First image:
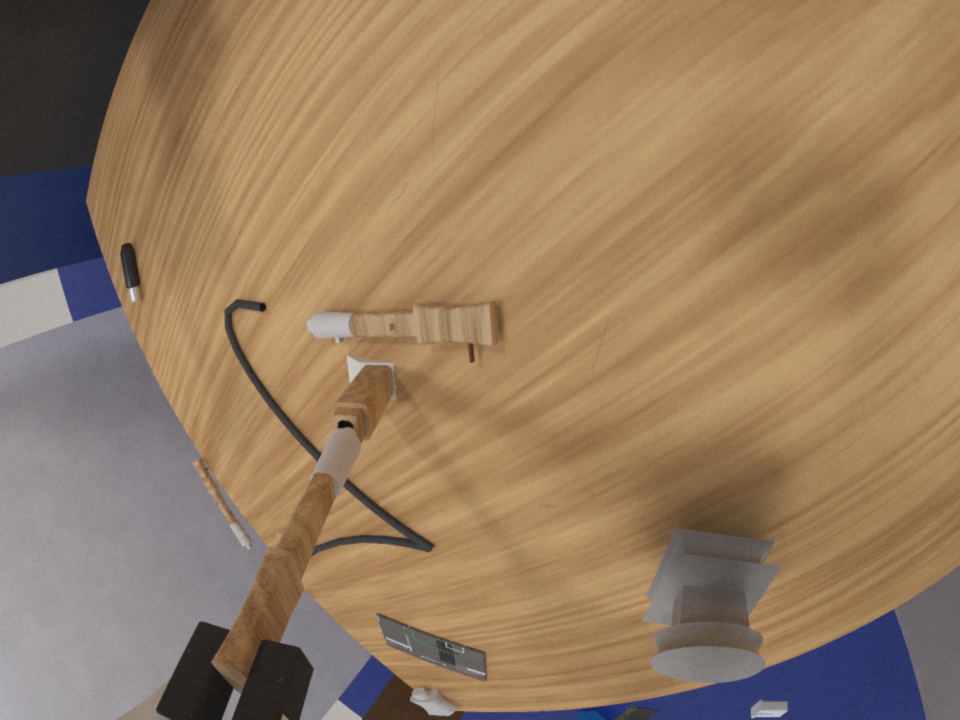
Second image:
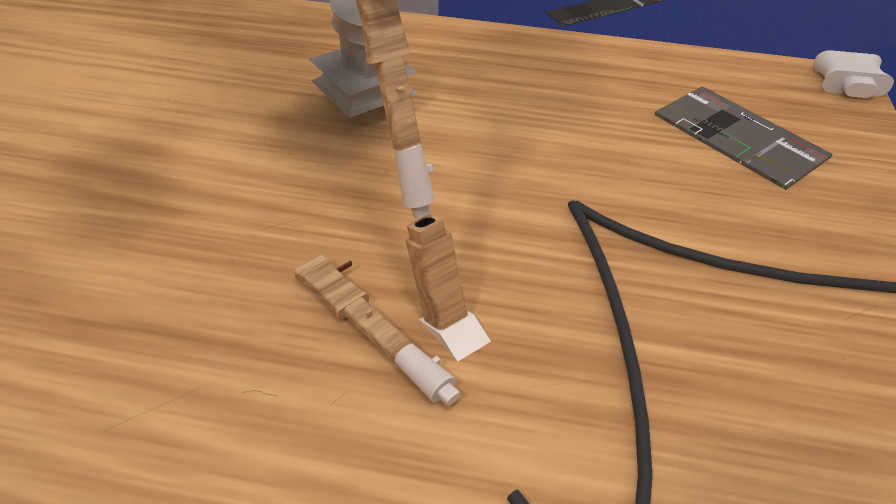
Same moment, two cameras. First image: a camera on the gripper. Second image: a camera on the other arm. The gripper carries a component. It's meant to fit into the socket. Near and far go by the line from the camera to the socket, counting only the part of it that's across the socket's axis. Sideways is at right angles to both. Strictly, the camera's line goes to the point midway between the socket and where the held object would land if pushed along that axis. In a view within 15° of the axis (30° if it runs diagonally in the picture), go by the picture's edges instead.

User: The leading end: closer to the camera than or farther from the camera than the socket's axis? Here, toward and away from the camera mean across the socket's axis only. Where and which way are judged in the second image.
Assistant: Farther
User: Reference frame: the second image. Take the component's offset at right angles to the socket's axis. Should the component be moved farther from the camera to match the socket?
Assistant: No
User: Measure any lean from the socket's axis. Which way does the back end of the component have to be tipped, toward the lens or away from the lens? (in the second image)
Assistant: Toward the lens
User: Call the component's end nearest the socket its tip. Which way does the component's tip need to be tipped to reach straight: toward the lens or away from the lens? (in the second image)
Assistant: Away from the lens, by 2.6°.
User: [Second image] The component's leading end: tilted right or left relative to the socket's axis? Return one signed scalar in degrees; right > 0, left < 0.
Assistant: -0.7
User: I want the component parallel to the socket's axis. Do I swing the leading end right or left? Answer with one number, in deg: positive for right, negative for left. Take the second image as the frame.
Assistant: +0.7
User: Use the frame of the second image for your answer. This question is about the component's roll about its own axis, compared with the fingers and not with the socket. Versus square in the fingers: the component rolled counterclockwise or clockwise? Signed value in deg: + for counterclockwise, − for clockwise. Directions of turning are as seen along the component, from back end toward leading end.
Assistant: -3.6
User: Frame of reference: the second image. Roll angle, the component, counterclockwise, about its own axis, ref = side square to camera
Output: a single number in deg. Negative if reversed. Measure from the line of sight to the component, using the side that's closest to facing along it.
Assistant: +25.5
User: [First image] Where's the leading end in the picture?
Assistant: (349, 435)
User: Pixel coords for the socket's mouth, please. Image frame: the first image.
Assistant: (346, 430)
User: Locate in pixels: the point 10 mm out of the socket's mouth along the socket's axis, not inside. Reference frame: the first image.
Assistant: (337, 444)
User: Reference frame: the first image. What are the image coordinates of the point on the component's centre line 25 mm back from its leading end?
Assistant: (328, 478)
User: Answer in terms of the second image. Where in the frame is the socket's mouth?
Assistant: (424, 222)
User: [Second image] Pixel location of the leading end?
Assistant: (421, 214)
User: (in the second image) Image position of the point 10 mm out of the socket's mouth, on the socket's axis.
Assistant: (419, 199)
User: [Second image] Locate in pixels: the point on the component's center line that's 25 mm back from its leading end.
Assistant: (409, 155)
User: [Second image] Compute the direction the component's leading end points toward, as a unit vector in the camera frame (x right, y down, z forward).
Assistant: [0.18, 0.88, 0.43]
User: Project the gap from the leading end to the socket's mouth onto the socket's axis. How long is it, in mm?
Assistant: 3 mm
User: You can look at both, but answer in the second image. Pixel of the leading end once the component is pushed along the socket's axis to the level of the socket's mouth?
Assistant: (423, 220)
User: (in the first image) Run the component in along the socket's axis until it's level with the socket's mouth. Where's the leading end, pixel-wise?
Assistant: (351, 432)
